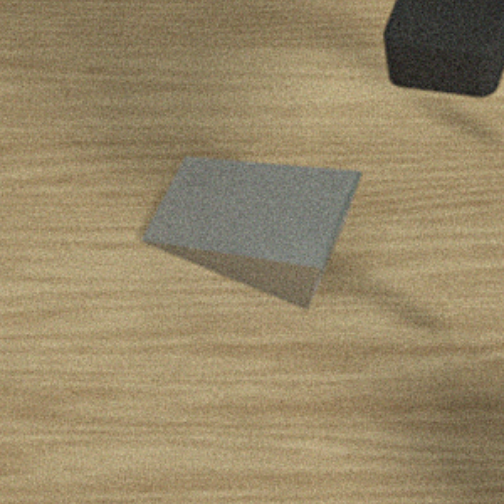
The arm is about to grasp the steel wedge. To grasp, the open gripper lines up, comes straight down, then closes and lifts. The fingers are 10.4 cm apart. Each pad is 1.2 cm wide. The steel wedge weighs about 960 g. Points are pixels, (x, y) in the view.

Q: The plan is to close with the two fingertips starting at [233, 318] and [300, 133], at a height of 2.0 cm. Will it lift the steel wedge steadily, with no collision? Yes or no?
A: Yes
